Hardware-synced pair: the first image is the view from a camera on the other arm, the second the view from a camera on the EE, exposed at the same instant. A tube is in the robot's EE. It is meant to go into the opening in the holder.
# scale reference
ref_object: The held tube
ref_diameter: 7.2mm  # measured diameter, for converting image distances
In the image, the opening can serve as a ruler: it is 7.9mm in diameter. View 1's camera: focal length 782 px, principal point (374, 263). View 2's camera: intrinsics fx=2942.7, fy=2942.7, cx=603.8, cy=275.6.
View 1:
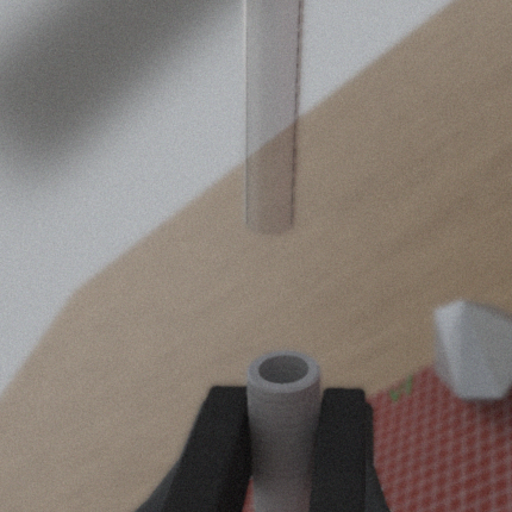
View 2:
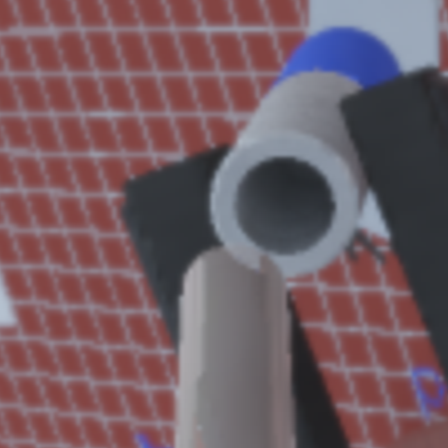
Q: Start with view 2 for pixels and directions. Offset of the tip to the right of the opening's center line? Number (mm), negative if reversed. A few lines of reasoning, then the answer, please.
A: Tip at (235, 293), opening at (284, 205)
Gap along the axis ≈ 25.1 mm
Pushed straight in, it lands at (272, 219)
Its miss has a component of 12.6 px to the left
Scale that way ≈ 12.91 px/mm
Offset = 12.6 / 12.91 = 1.0 mm
Final answer: -1.0

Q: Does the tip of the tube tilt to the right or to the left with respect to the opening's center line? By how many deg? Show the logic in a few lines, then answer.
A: Tip at (235, 293)
20 mm back along its center line: (235, 397)
If it were straight, that would be at (198, 366)
The difference has a component of 35.7 px to the right
At about 15.96 px/mm, that's 35.7 / 15.96 = 2.2 mm
Its back end leans asin(2.2 / 20) = 6° that way, so its tip points to the left
Final answer: 6° left

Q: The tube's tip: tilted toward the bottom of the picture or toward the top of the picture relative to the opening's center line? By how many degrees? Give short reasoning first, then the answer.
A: Tip at (235, 293)
20 mm back along its center line: (235, 397)
If it were straight, that would be at (198, 366)
The difference has a component of 32.0 px toward the bottom of the picture
At about 15.42 px/mm, that's 32.0 / 15.42 = 2.1 mm
Its back end leans asin(2.1 / 20) = 6° that way, so its tip points toward the top of the picture
Final answer: 6° up

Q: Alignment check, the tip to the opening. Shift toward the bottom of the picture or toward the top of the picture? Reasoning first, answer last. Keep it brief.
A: Tip at (235, 293), opening at (284, 205)
Gap along the axis ≈ 25.1 mm
Pushed straight in, it lands at (272, 219)
Its miss has a component of 13.4 px toward the bottom of the picture
Scale that way ≈ 12.64 px/mm
Offset = 13.4 / 12.64 = 1.1 mm
Final answer: Up
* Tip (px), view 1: (269, 222)
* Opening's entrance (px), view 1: (283, 369)
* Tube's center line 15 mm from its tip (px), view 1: (271, 123)
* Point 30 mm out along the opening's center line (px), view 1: (277, 188)
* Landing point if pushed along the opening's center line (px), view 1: (274, 371)

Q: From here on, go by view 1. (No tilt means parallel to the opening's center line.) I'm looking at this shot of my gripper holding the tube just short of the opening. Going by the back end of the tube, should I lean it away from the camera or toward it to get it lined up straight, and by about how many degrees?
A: Away from the camera, 8°

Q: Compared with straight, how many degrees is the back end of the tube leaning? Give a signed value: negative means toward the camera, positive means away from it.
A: -8°
